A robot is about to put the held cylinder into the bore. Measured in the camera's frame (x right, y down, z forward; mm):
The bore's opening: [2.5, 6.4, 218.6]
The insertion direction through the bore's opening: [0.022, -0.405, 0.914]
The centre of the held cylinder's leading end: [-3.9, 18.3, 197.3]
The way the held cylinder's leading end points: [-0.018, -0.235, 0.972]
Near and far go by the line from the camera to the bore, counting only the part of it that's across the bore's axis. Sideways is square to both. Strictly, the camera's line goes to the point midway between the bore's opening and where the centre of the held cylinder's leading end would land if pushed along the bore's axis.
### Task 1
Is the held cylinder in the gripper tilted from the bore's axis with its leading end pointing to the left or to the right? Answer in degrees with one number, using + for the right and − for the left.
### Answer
-2
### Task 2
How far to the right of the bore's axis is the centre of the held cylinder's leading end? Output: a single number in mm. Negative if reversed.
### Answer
-6
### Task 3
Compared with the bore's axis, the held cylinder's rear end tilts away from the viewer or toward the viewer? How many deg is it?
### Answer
10° toward
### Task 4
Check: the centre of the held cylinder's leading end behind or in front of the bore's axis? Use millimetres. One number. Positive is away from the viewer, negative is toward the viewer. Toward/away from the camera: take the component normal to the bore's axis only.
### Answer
3
